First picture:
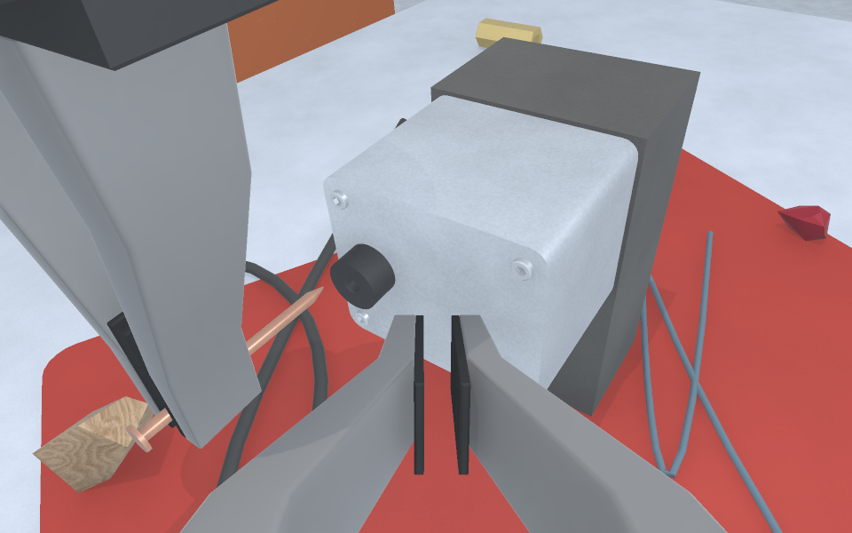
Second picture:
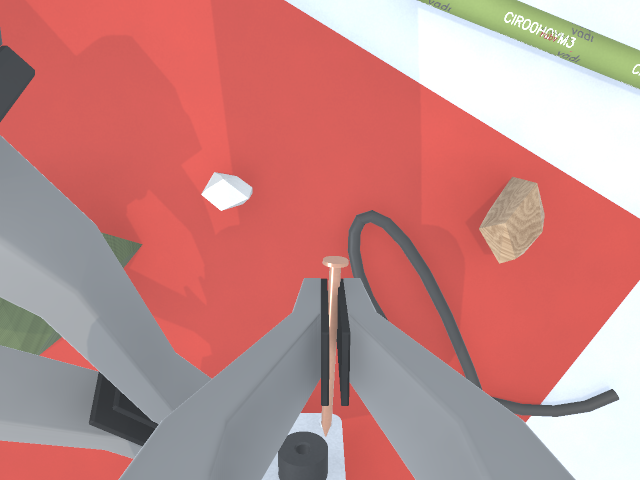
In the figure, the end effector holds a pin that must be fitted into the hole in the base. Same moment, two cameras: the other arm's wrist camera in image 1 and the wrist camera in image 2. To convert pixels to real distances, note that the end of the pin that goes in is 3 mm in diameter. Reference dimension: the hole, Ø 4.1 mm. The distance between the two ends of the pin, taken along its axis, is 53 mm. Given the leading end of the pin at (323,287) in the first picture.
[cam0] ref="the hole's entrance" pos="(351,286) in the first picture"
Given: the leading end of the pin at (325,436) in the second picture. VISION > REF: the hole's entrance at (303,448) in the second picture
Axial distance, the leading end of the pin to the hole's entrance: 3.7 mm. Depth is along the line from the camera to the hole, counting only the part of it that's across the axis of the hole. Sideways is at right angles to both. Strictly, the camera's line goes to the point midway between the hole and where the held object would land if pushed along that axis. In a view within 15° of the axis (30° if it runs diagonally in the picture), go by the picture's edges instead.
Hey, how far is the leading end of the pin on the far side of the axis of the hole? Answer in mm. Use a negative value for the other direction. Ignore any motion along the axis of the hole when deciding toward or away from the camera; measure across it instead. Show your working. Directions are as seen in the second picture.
The second picture: leading end at (325,436), hole at (303,448)
The first picture: leading end at (323,287), hole at (351,286)
Let g be the gap along the axis, d the offset away from the second picture's camera, and s the offset to the right in the second picture
s ≈ 6.4 mm
In the second picture it looks 3.0 mm out along the axis: 0.77 g + 0.64 d - 0.02 s = 3.0
In the first picture it looks -4.7 mm across the axis (down is positive): 0.64 d - 0.77 s = -4.7
Solving: g = 3.8 mm, d = 0.4 mm
Final answer: 0.4

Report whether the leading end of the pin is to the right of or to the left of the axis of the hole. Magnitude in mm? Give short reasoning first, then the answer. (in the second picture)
Leading end at (325,436), hole at (303,448)
Gap along the axis ≈ 3.7 mm
Pushed straight in, it lands at (325,447)
Its miss has a component of 22.5 px right
Scale that way ≈ 3.5 px/mm
Offset = 22.5 / 3.5 = 6.4 mm
Final answer: 6.4 mm right

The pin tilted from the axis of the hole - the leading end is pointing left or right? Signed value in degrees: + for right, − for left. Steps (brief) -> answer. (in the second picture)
Leading end at (325,436)
50 mm back along its center line: (335,270)
If it were straight, that would be at (327,270)
The difference has a component of 7.2 px right
At about 3.93 px/mm, that's 7.2 / 3.93 = 1.8 mm
Its tail end leans asin(1.8 / 50) = 2° that way, so its leading end points left
Final answer: -2
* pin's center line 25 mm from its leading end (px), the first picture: (245,351)
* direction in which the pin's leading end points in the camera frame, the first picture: [0.60, -0.55, 0.57]
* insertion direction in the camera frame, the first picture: [0.57, -0.57, 0.59]
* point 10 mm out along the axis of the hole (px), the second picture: (302,417)
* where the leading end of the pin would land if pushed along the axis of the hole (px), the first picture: (332,278)

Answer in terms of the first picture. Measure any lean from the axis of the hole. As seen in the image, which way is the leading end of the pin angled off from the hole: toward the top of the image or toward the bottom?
bottom
